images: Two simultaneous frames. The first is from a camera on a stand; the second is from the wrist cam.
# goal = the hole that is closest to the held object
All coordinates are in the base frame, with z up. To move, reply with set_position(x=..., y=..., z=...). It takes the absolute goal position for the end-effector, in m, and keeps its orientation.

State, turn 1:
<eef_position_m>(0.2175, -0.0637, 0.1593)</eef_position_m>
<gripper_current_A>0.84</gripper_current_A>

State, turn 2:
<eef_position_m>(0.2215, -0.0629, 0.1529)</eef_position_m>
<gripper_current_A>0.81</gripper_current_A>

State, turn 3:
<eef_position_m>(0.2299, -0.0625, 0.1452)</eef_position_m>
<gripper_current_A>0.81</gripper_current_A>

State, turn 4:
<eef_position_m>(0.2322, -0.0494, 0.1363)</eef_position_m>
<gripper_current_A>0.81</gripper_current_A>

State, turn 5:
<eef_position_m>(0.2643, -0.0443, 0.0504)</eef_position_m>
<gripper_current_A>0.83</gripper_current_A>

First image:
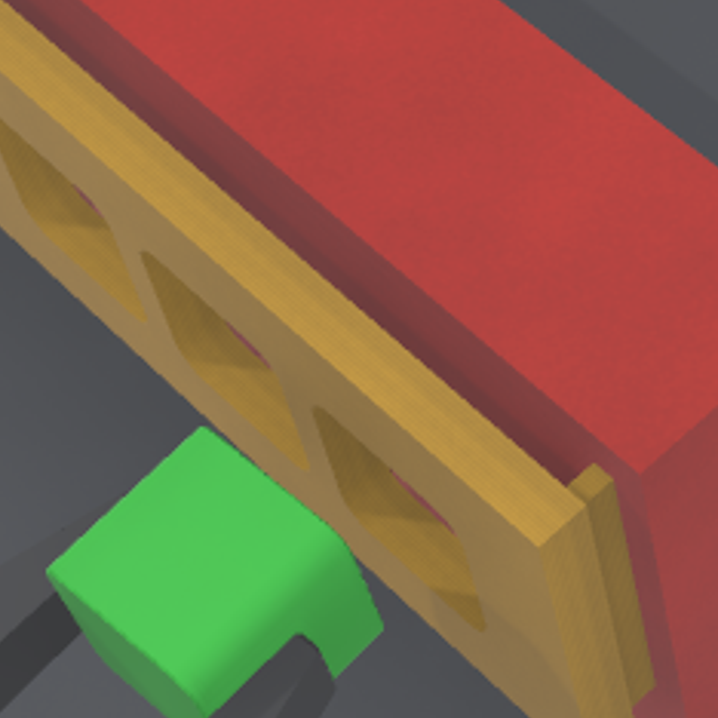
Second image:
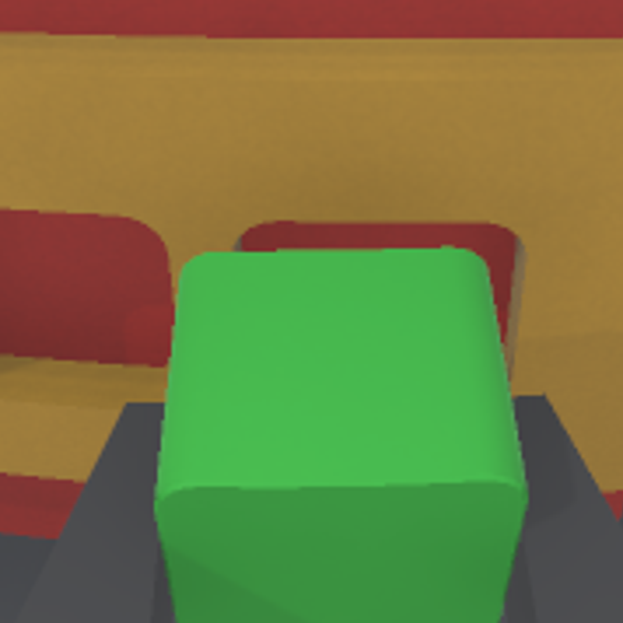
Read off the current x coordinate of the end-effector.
0.2643 m
